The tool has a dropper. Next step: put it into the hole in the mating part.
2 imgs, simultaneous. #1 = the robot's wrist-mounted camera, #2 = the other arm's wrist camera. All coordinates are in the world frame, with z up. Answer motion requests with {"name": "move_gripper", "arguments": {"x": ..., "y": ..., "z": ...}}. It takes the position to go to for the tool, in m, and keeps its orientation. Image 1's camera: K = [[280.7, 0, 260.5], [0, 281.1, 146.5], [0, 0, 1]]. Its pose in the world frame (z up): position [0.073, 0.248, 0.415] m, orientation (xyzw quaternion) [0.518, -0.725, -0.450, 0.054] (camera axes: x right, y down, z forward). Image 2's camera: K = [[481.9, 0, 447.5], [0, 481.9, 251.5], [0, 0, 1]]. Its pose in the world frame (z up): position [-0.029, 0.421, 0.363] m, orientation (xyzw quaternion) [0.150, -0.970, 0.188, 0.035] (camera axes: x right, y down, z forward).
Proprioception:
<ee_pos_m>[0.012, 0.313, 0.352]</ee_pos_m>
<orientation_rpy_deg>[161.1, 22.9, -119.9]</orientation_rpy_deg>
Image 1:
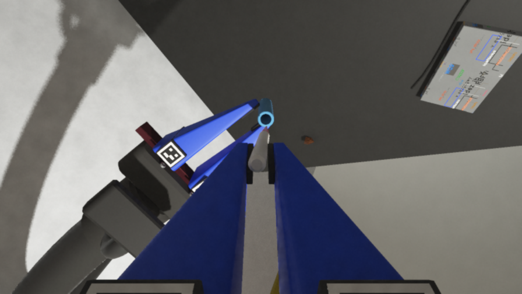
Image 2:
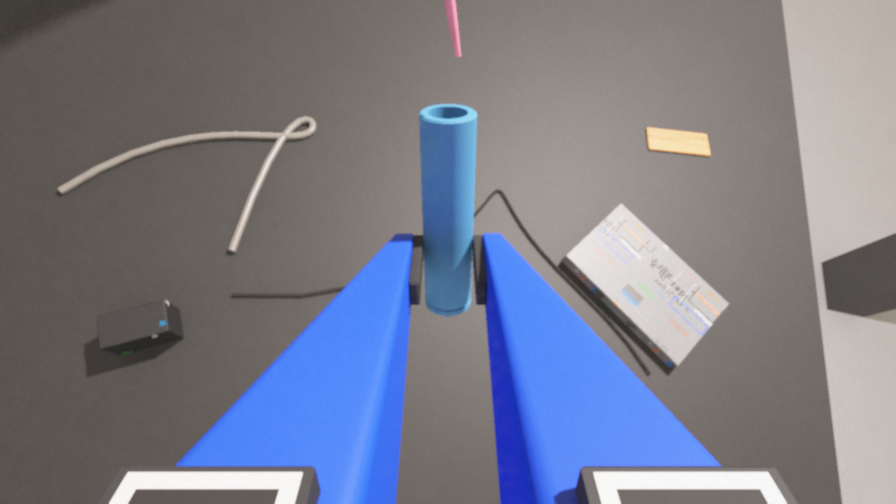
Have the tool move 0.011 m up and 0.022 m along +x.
{"name": "move_gripper", "arguments": {"x": 0.034, "y": 0.313, "z": 0.363}}

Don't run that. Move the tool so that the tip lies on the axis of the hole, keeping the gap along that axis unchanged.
{"name": "move_gripper", "arguments": {"x": 0.014, "y": 0.313, "z": 0.351}}

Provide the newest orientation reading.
[161.1, 22.9, -119.9]
